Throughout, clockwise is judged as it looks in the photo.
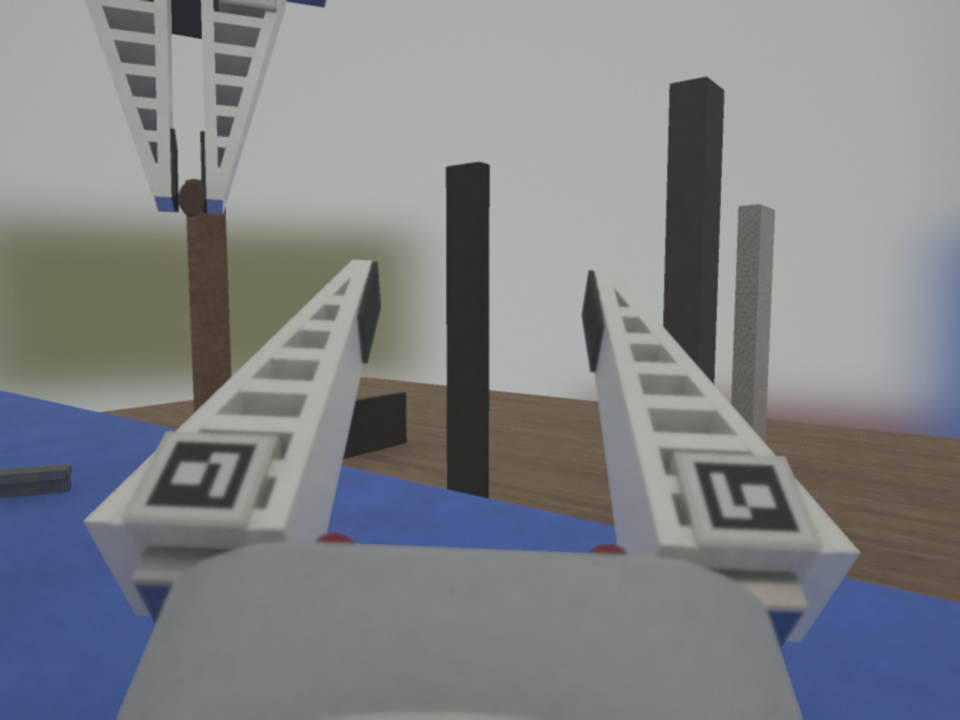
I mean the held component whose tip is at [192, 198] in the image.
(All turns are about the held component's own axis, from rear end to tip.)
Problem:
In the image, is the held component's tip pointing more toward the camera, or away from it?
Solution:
Toward

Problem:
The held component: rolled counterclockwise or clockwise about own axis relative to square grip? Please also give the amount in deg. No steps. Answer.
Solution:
11° clockwise

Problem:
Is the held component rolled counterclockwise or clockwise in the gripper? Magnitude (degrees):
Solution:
11° clockwise
